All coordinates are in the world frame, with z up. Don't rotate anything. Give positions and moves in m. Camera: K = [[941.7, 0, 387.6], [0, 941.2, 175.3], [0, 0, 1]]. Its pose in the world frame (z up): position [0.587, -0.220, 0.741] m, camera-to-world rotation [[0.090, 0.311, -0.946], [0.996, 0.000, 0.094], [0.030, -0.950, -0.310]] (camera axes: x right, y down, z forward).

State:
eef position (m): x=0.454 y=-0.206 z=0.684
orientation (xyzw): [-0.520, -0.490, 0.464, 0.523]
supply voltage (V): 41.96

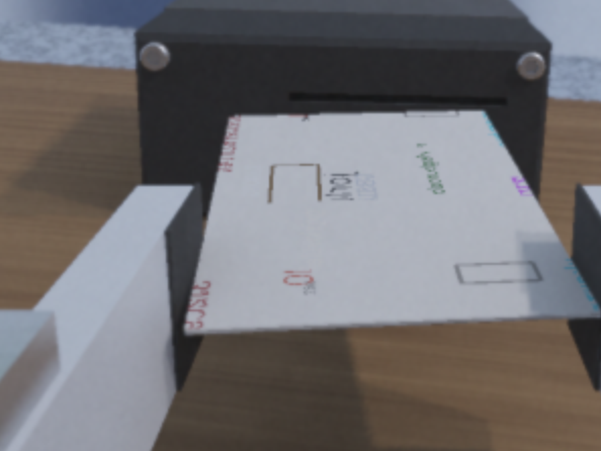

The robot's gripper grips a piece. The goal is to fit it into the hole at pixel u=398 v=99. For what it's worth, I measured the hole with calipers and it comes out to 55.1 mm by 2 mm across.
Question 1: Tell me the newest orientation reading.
[-0.520, -0.490, 0.464, 0.523]
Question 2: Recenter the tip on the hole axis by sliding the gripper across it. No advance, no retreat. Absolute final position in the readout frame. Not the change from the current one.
x=0.455 y=-0.196 z=0.679
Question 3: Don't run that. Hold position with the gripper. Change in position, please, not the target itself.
x=0.000 y=0.000 z=0.000
